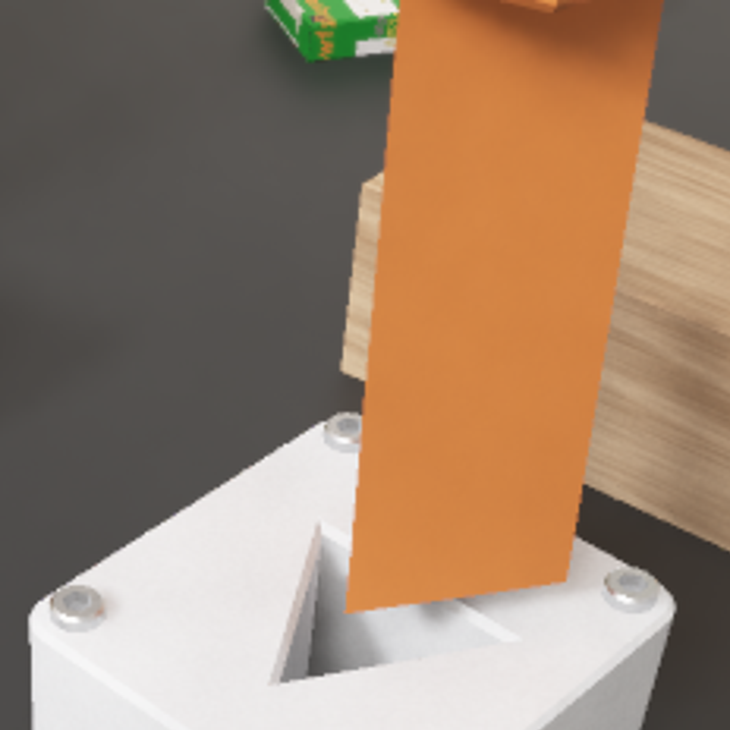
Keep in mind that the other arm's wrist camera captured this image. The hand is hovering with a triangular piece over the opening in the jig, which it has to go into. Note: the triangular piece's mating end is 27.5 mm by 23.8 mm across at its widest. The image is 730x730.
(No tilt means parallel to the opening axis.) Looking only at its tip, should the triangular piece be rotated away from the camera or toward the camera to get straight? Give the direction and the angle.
Away from the camera, 9°

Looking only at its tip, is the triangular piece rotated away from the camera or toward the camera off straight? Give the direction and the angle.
Toward the camera, 9°

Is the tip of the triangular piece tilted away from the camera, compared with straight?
No

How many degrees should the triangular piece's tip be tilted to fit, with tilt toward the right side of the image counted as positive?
-2°

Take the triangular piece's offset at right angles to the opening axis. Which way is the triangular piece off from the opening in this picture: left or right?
right

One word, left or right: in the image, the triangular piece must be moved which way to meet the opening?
left

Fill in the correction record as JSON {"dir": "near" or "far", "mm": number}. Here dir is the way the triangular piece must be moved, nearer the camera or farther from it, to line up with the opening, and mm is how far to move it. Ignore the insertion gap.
{"dir": "near", "mm": 5.1}
